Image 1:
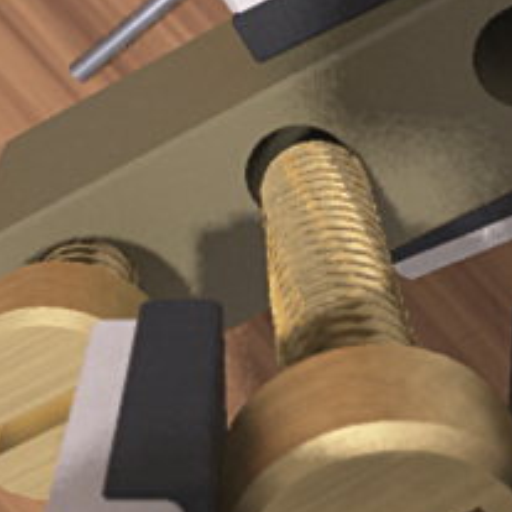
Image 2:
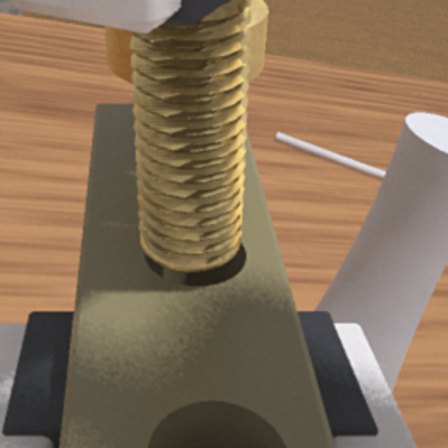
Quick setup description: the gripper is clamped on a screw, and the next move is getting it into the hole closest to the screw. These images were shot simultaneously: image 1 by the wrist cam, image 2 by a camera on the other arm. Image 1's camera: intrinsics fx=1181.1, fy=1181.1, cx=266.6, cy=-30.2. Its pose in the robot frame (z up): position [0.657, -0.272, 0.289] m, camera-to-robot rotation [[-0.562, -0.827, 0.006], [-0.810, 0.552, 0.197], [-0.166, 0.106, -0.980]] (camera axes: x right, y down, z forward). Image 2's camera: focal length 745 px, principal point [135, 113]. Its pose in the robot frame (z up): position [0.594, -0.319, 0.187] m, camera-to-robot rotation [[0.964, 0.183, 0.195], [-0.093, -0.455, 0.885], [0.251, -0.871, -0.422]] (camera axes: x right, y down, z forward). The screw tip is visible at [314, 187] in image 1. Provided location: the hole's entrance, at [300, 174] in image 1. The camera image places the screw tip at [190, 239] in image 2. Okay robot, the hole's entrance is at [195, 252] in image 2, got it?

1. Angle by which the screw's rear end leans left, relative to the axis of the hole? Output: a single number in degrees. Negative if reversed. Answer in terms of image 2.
2

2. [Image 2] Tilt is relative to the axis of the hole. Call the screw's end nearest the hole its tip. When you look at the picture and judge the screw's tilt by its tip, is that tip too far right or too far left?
The tip is too far right.

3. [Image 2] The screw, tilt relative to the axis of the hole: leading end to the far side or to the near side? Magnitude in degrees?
4° to the far side

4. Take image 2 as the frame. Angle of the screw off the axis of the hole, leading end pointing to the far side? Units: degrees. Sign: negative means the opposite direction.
4

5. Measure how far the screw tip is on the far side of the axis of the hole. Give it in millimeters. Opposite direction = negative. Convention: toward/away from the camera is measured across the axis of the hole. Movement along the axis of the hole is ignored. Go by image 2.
-1.8

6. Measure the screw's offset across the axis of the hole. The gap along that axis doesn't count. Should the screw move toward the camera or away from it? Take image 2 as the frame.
away
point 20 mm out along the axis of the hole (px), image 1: [301, 247]
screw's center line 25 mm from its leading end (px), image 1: [332, 285]
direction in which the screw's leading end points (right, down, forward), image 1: [-0.06, -0.31, 0.95]
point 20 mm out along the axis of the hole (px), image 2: [199, 143]
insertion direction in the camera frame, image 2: [0.00, 0.89, 0.46]
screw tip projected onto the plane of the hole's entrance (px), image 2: [189, 259]
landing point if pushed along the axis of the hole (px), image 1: [313, 174]

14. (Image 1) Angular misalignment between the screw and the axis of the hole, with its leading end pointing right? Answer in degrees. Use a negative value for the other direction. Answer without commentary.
-4

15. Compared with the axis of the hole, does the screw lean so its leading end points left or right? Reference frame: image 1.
left
